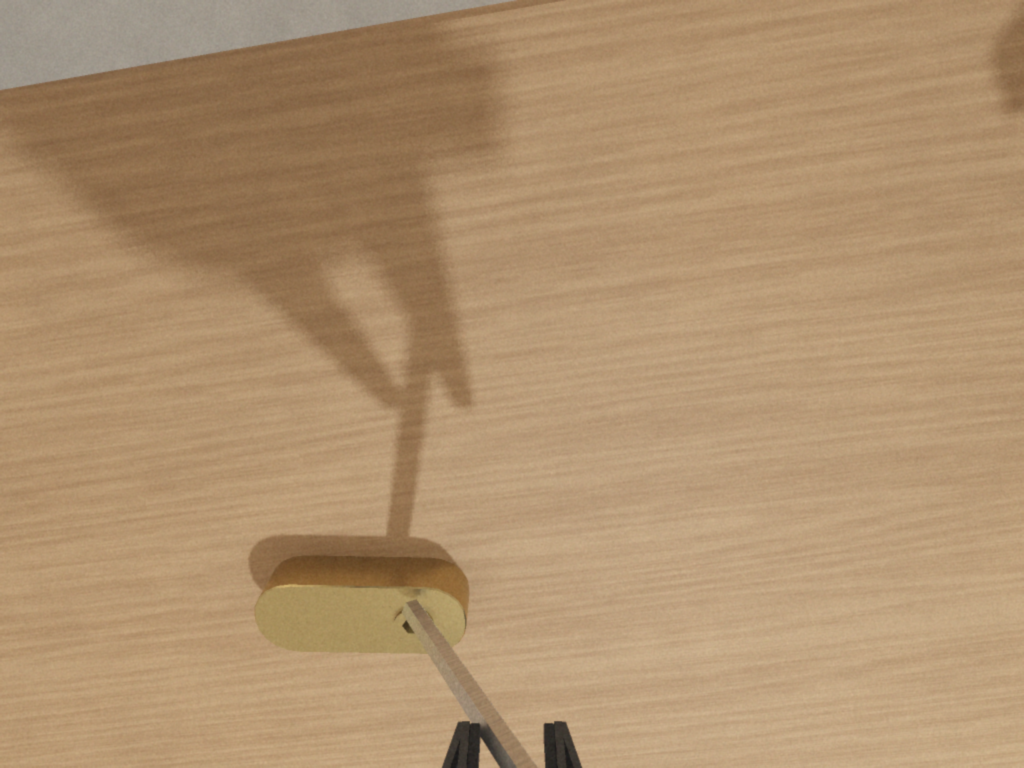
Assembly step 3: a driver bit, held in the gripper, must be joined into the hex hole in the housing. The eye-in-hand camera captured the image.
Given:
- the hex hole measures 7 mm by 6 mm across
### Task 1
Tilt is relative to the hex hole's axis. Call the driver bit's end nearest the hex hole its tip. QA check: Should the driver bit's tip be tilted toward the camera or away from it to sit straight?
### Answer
The tip should be tilted 22° toward the camera.
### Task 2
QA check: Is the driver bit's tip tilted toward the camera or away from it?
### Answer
The tip is tilted 22° away from the camera.
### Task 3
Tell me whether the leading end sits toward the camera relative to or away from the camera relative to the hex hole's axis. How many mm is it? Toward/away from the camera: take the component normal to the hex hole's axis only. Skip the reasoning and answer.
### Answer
toward, 9.3 mm
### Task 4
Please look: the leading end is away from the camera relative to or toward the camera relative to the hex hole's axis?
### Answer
toward
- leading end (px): [411, 608]
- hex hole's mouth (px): [413, 626]
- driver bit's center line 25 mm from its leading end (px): [441, 653]
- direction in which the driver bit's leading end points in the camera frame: [-0.46, -0.10, 0.88]
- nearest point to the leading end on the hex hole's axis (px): [411, 633]
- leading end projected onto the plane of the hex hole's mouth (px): [413, 601]
